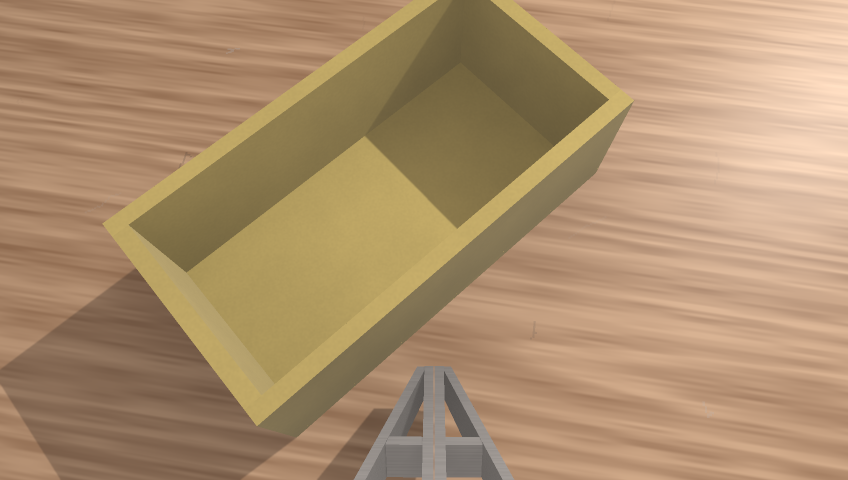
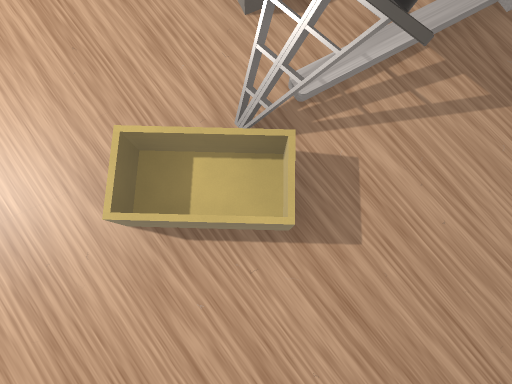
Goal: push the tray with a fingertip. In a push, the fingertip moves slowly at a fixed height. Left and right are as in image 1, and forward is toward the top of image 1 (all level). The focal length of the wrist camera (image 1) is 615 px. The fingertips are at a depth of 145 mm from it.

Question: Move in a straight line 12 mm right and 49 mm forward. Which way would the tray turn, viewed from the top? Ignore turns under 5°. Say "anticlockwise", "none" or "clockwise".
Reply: anticlockwise
